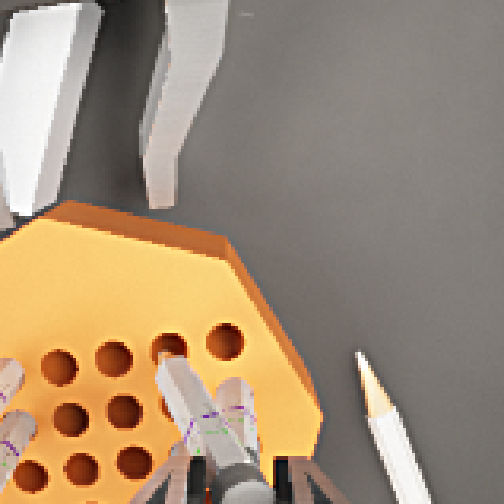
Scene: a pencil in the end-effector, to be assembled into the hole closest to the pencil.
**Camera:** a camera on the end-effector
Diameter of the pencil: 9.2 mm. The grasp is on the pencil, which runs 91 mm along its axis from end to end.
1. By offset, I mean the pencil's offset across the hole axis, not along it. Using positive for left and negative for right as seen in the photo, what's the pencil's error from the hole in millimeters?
+2 mm

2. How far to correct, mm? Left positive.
-2 mm

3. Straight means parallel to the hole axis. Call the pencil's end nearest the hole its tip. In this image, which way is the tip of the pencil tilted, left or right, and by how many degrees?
Left, 11 degrees

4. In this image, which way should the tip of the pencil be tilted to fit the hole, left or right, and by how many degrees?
Right, 11 degrees
